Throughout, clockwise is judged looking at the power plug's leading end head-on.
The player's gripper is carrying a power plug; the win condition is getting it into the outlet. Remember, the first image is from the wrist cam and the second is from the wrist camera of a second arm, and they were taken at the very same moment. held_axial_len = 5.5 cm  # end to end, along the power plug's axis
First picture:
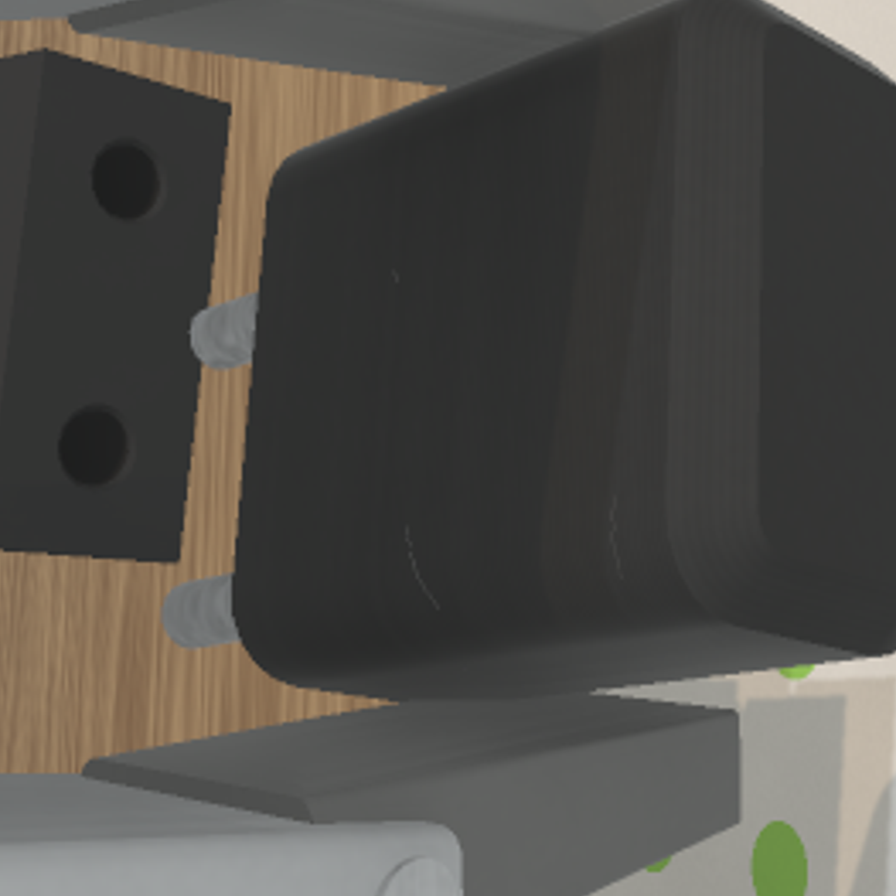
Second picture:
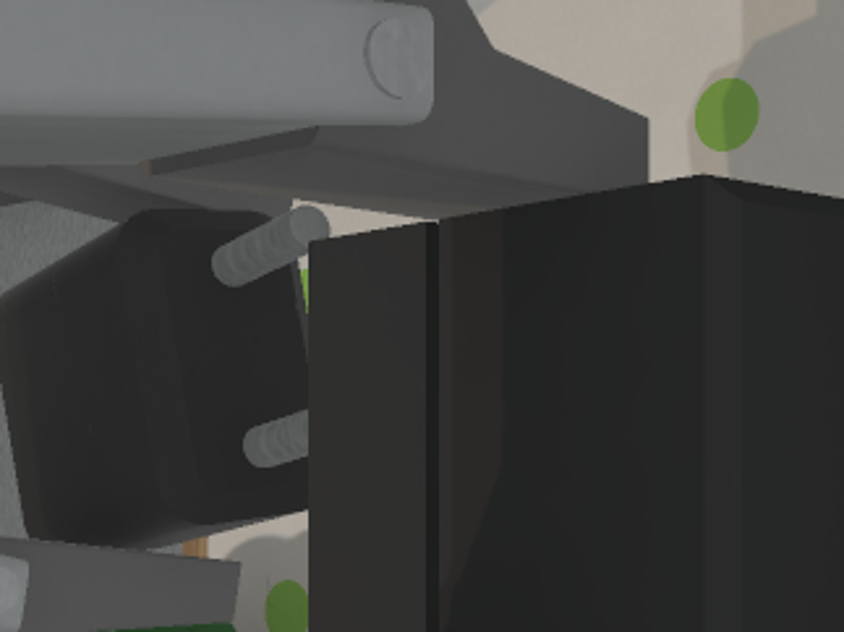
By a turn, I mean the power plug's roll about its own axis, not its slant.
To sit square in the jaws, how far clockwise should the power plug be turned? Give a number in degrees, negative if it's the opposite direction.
14.3
